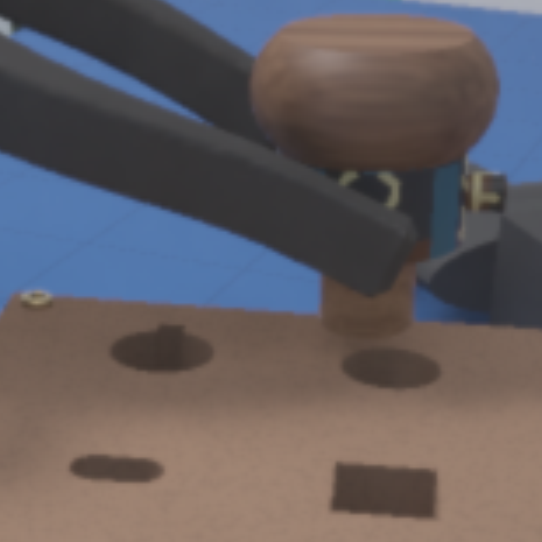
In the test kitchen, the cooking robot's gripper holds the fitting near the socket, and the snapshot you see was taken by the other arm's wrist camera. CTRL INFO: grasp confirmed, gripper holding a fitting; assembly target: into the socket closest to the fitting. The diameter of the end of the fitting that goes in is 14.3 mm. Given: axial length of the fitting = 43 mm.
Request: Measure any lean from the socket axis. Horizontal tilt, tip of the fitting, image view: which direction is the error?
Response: Right
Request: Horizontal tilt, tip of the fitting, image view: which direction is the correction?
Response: Left
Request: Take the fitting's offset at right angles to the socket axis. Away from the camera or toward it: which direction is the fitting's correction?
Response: Toward the camera.
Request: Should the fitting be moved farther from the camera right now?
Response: No
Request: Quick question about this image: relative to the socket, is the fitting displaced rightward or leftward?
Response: It's displaced leftward.
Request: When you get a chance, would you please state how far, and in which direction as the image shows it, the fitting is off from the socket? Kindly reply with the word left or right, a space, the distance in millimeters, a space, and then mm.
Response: left 4.3 mm
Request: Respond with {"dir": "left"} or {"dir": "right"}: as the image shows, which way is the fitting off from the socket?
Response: {"dir": "left"}
